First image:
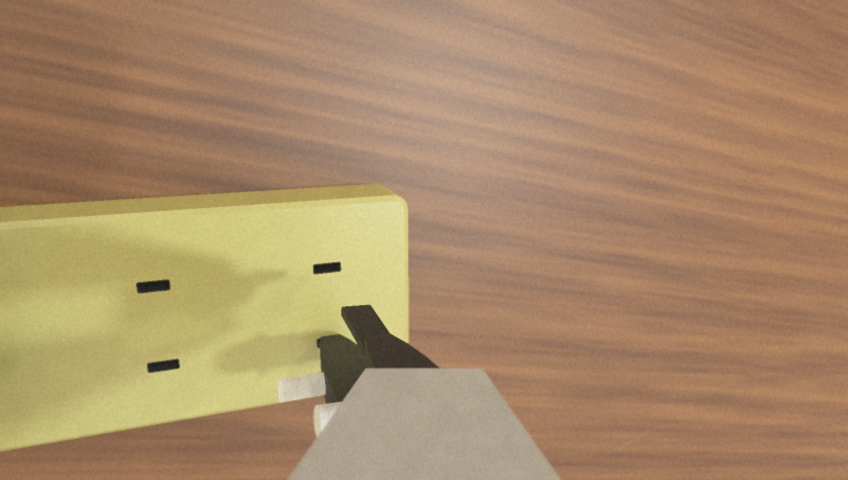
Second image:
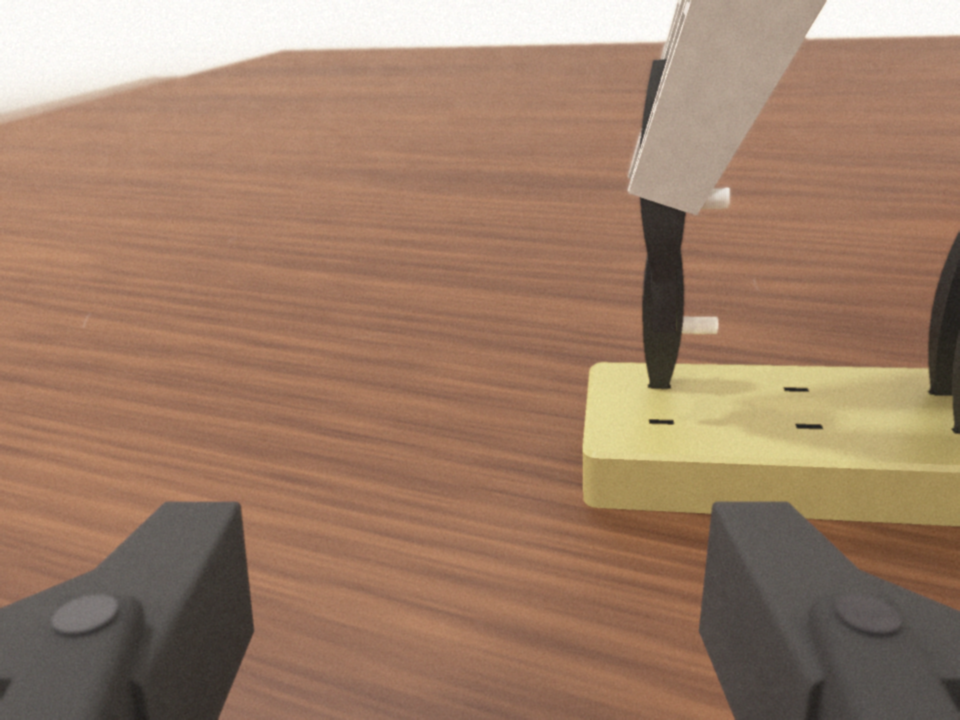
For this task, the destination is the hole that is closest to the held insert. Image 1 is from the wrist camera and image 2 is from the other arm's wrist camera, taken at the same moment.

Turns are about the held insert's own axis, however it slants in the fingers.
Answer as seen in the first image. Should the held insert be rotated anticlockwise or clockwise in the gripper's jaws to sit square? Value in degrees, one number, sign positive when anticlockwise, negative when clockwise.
4

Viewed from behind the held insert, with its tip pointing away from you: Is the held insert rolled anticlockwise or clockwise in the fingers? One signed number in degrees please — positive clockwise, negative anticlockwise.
4

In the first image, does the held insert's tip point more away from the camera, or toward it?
away

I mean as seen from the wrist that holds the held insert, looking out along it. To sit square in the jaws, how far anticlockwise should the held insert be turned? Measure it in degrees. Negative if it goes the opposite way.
4
